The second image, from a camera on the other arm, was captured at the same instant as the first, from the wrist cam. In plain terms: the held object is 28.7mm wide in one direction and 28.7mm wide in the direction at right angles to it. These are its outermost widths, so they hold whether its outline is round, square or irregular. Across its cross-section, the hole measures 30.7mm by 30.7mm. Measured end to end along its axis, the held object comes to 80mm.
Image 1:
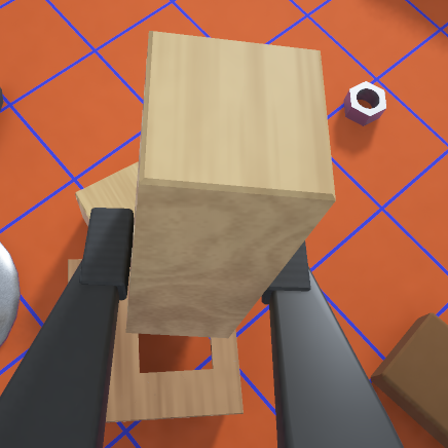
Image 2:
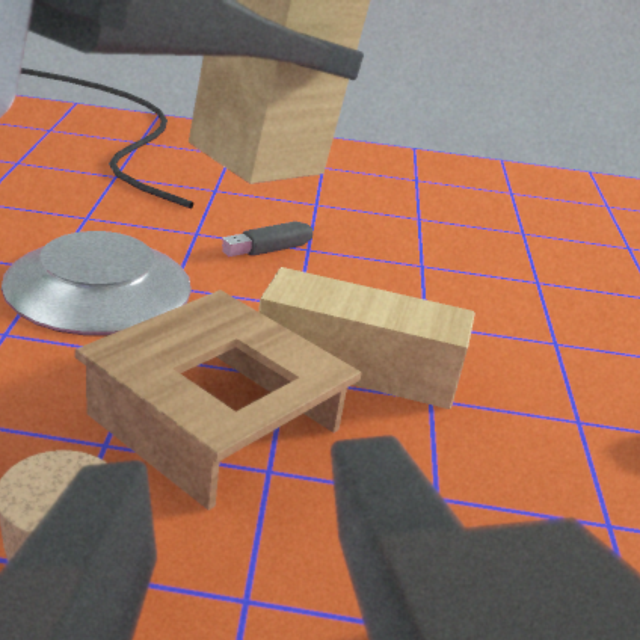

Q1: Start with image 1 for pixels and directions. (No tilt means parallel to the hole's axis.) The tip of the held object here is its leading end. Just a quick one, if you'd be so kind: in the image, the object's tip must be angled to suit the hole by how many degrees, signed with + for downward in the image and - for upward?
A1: -5°

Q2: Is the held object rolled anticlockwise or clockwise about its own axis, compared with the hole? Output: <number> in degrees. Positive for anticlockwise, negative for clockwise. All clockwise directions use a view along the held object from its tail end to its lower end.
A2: -5

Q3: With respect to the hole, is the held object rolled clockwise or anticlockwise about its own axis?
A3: Clockwise

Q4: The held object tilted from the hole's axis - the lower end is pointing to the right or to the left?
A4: Left

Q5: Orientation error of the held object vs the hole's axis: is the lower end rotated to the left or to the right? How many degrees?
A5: 4° left

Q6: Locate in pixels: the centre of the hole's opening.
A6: (174, 334)

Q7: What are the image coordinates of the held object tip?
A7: (178, 287)

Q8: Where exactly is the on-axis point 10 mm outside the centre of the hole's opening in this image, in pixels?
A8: (175, 330)

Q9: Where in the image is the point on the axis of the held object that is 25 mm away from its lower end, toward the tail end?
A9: (190, 253)

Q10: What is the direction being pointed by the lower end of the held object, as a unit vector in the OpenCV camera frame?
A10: [-0.13, 0.39, 0.91]

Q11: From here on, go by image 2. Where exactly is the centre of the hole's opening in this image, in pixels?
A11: (236, 372)

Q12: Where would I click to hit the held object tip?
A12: (255, 159)

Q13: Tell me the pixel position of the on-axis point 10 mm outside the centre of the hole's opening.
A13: (238, 348)

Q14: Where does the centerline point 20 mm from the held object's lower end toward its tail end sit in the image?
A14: (270, 92)

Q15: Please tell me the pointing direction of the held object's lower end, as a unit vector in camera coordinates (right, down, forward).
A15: [-0.20, 0.81, 0.55]

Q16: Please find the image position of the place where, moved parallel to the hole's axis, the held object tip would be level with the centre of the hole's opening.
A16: (234, 371)

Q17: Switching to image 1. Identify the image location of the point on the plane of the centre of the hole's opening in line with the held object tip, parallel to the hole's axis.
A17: (171, 333)

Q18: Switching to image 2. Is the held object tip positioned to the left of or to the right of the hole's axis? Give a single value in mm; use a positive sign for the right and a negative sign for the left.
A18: -0.6
